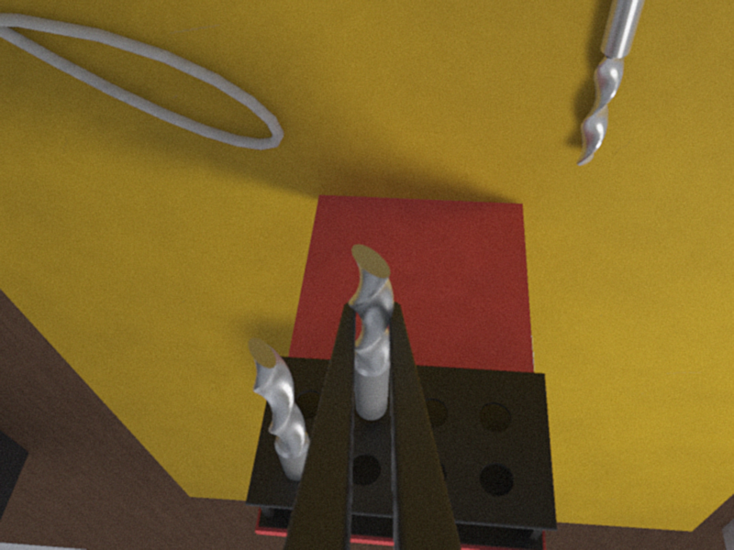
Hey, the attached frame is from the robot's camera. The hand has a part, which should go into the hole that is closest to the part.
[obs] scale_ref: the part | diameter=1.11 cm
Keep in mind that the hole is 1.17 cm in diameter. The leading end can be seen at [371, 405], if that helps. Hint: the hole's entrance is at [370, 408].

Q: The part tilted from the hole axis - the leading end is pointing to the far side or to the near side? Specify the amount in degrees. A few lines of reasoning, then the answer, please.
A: If it were straight, the part would be seen about 25° from end-on
It's seen about 17° from end-on
Its rear end leans 25 - 17 = 8° to the near side, so its leading end points to the far side
Final answer: 8 degrees to the far side

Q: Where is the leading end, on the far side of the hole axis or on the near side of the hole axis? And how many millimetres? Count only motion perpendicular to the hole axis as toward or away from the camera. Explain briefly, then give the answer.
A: Leading end at [371, 405], hole at [370, 408]
Gap along the axis ≈ 7.2 mm
Pushed straight in, it lands at [372, 414]
Its miss has a component of 5.9 px to the near side
Scale that way ≈ 2.53 px/mm
Offset = 5.9 / 2.53 = 2.3 mm
Final answer: 2.3 mm to the near side

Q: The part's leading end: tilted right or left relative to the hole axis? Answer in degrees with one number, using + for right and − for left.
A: -1

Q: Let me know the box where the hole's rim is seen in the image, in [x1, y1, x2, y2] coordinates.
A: [354, 394, 385, 423]

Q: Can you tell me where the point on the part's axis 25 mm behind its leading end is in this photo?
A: [371, 382]

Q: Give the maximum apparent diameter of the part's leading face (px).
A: 25

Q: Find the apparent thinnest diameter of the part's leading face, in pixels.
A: 24

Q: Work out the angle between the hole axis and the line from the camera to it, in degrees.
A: 25

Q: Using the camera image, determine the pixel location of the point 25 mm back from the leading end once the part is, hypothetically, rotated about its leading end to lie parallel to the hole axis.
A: [368, 372]

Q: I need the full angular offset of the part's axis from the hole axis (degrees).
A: 8
